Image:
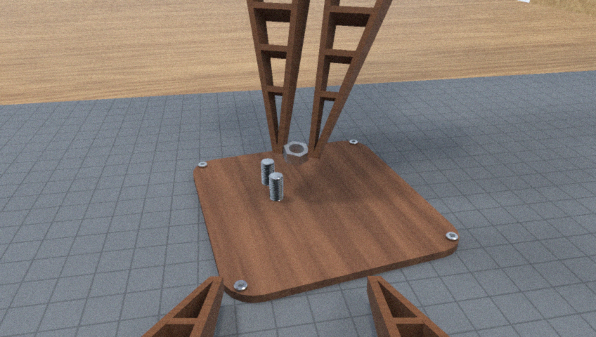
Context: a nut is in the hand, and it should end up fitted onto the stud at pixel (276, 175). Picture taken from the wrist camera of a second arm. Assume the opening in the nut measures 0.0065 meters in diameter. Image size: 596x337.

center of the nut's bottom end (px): (295, 158)
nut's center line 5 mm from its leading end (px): (296, 148)
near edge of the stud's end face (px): (275, 178)
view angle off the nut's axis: 53 deg
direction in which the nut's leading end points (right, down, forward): [-0.09, 0.78, 0.62]
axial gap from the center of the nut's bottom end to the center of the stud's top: 6 mm
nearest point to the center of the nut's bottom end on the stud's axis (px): (275, 163)
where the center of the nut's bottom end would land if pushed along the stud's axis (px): (295, 170)
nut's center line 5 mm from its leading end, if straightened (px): (295, 147)
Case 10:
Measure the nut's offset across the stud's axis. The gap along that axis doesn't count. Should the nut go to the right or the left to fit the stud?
It should go to the left.
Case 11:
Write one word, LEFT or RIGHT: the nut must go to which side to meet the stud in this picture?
LEFT
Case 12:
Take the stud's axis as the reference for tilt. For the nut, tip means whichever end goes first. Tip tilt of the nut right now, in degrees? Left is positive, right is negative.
+5°
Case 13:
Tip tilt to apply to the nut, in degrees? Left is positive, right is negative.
-5°
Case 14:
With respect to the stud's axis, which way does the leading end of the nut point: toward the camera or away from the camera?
away
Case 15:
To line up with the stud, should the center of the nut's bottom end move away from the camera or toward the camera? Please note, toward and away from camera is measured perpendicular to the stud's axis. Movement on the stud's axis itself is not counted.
toward
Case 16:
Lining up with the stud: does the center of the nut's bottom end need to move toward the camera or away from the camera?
toward
